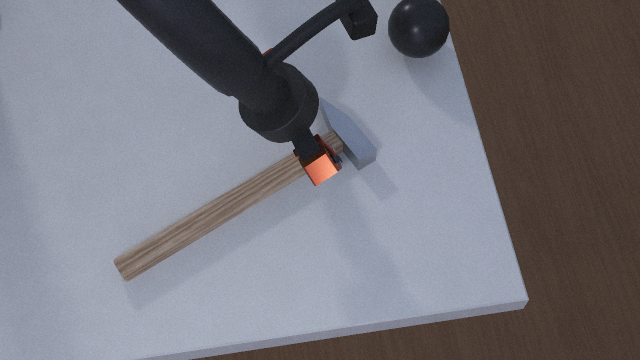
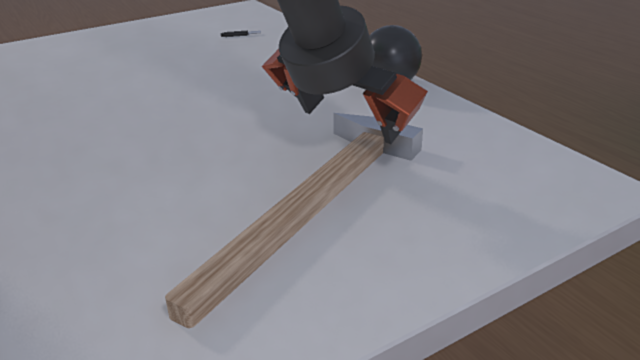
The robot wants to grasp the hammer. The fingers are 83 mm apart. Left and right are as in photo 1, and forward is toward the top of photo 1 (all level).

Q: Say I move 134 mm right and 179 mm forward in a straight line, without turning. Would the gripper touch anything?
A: Yes.
